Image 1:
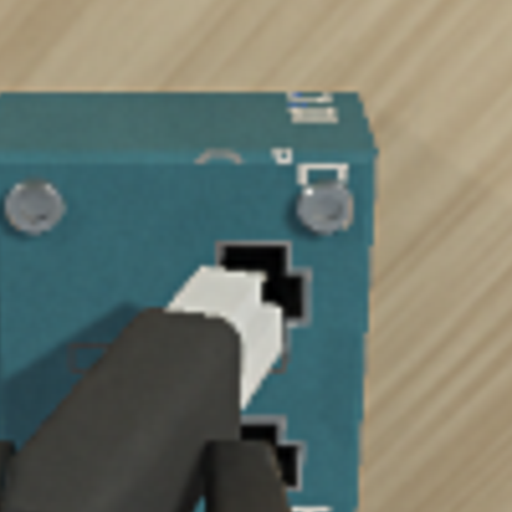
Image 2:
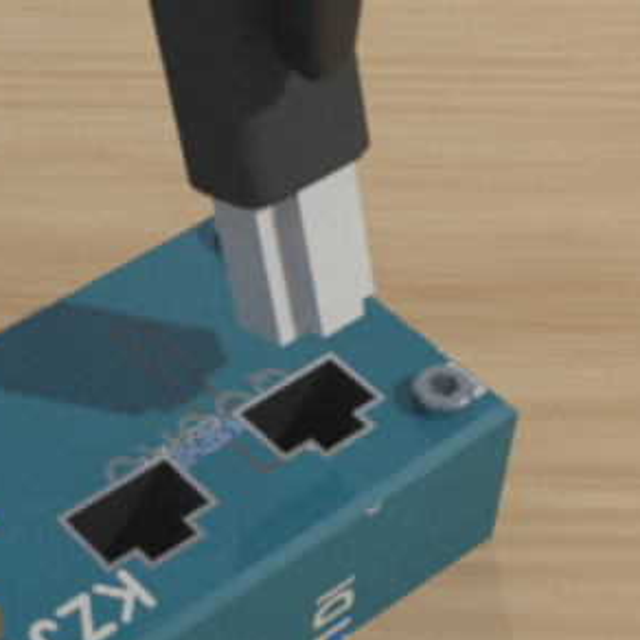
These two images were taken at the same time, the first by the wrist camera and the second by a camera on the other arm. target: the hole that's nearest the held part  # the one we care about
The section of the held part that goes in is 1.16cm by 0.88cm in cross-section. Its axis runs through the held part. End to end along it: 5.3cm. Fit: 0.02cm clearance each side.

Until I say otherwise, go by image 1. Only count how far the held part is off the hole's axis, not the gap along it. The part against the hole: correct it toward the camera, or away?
away
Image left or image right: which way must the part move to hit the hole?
Image right
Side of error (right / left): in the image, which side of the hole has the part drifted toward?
Left
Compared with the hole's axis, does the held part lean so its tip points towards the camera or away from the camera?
Away
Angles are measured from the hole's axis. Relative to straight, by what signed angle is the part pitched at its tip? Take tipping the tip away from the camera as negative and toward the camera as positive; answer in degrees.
-3°
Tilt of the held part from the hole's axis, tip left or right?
Right
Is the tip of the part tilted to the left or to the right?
The tip is tilted to the right.
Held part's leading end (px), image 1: x=231, y=321
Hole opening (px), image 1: x=252, y=296
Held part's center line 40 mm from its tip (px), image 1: x=99, y=498
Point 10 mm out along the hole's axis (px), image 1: x=257, y=335
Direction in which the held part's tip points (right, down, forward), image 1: [0.32, -0.42, 0.85]
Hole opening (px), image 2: x=308, y=405
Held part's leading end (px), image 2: x=306, y=311
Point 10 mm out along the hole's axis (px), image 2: x=313, y=334
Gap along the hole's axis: 10 mm
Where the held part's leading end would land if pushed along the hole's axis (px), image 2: x=302, y=382
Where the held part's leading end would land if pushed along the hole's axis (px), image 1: x=227, y=283
